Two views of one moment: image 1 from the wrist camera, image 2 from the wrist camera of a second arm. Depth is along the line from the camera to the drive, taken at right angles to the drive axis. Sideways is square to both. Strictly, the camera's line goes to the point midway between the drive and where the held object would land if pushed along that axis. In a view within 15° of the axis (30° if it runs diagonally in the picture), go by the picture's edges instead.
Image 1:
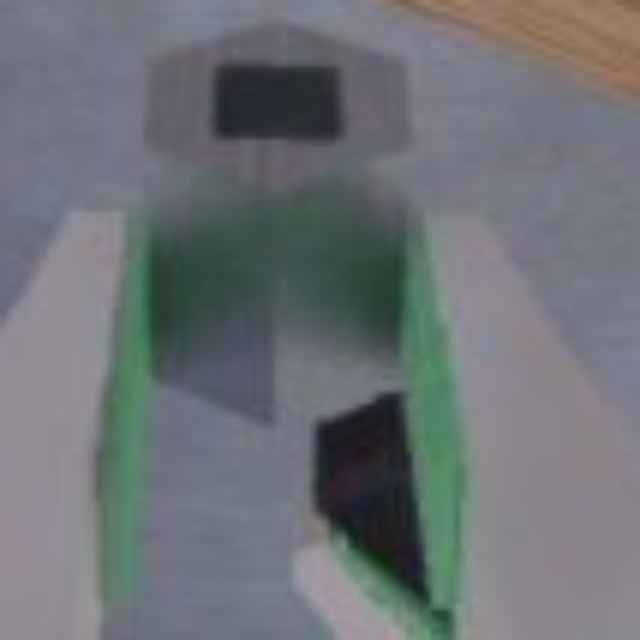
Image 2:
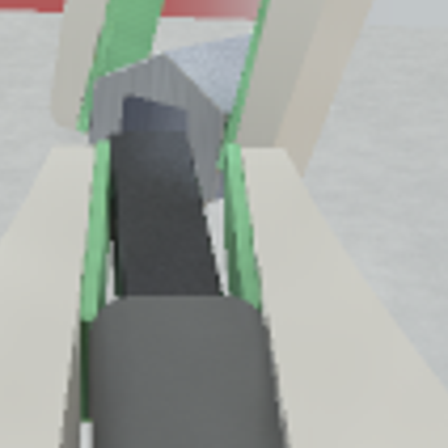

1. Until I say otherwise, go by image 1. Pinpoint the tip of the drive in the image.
(348, 439)
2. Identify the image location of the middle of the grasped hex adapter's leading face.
(273, 334)
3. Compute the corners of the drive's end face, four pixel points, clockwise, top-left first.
(310, 418), (385, 387), (387, 461), (310, 492)
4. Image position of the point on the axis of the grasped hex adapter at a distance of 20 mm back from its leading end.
(276, 135)
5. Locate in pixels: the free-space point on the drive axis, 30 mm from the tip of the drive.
(128, 239)
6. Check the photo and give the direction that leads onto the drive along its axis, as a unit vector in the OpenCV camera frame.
[0.63, 0.58, 0.52]
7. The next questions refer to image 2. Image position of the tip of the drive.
(147, 163)
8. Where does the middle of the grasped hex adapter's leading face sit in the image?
(152, 139)
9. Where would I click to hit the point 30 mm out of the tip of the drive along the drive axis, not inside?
(135, 80)
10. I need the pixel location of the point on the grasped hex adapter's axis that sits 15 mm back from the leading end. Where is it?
(212, 122)
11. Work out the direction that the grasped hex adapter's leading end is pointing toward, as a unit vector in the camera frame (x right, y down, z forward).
[-0.62, 0.12, -0.78]
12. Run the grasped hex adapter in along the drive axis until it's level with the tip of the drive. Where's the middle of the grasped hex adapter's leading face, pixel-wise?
(158, 178)
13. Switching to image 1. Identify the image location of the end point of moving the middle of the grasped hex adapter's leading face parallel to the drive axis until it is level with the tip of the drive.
(361, 416)
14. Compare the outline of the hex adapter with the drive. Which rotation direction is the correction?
Clockwise
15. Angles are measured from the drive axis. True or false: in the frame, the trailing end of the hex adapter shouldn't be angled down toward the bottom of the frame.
False
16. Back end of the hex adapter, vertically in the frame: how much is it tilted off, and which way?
34.6°, up
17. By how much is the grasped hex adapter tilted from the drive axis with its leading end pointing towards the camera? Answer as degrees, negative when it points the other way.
-15.2
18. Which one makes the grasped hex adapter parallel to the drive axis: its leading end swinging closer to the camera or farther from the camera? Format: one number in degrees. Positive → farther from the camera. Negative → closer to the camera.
-15.2
